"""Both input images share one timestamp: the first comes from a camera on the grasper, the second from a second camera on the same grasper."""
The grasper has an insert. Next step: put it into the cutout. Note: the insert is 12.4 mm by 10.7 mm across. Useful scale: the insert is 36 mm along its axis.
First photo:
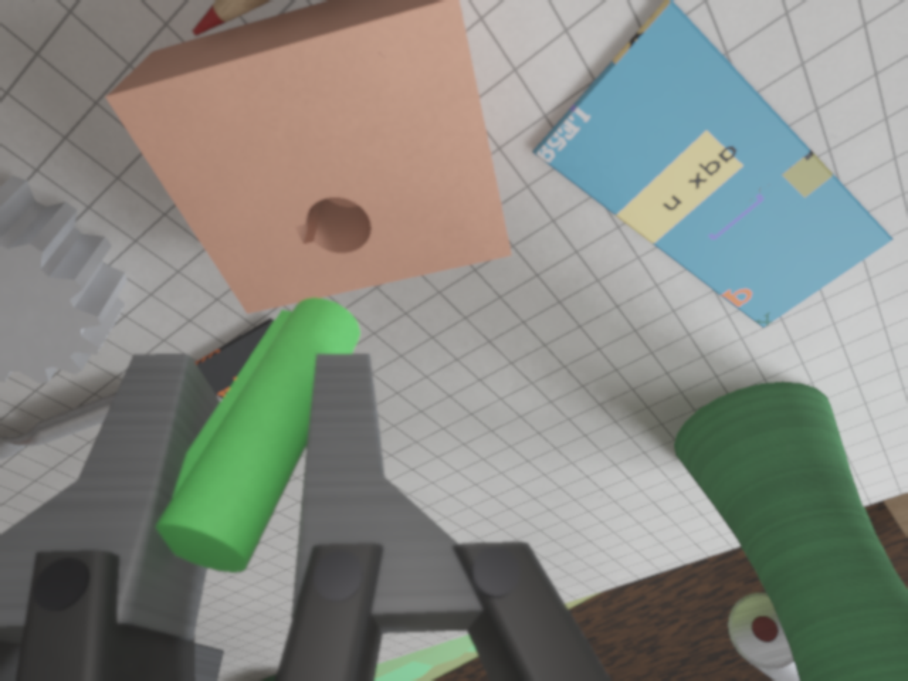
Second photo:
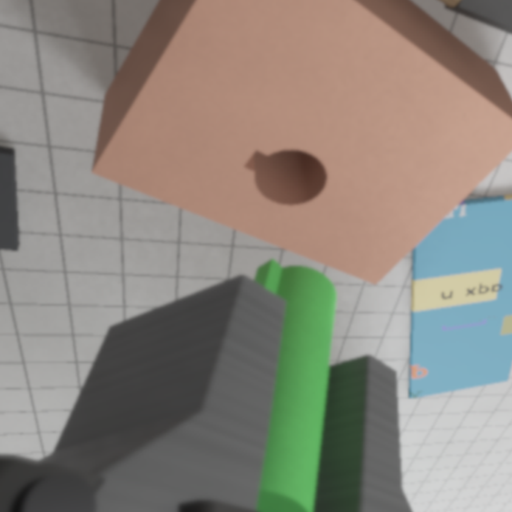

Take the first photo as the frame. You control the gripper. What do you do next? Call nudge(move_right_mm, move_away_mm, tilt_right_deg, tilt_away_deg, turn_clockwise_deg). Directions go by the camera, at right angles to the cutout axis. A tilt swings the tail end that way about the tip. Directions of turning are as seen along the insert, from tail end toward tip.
nudge(-0.9, -1.6, 14, -6, -16)
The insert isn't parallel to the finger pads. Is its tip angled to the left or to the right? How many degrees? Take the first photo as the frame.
15.7 degrees right
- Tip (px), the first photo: (326, 324)
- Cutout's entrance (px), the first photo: (338, 226)
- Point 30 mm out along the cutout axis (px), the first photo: (317, 340)
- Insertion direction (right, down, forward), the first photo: [-0.04, -0.69, 0.72]
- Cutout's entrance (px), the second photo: (291, 178)
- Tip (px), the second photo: (299, 295)
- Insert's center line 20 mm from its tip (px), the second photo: (279, 398)
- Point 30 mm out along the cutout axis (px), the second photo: (310, 316)
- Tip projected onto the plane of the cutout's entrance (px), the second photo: (285, 185)
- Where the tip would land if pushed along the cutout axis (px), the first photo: (342, 234)
